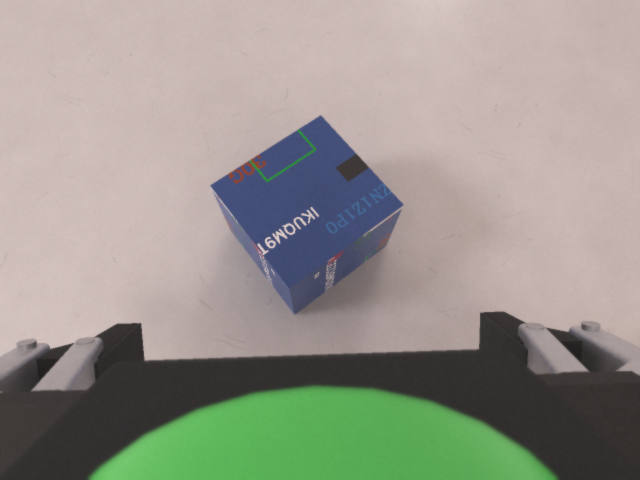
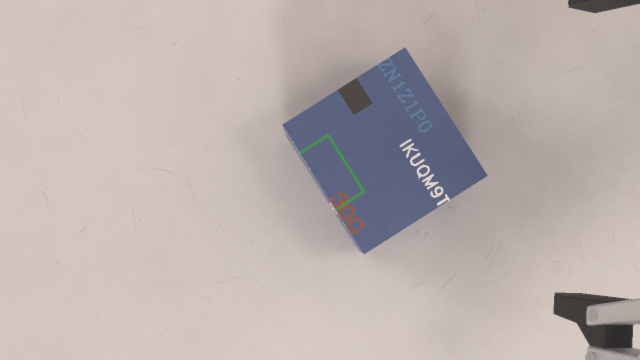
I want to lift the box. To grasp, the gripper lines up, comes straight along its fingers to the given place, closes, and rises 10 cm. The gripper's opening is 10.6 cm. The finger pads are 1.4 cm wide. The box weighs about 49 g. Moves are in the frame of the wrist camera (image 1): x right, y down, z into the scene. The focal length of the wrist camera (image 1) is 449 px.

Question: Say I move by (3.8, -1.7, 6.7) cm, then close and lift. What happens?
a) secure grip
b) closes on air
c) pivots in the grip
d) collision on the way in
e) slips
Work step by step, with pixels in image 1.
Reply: Open fingertips: (281, 273) and (509, 267)
Their height above the table: 3.3 cm
Way in: a finger hits the box at (277, 273).
Answer: d
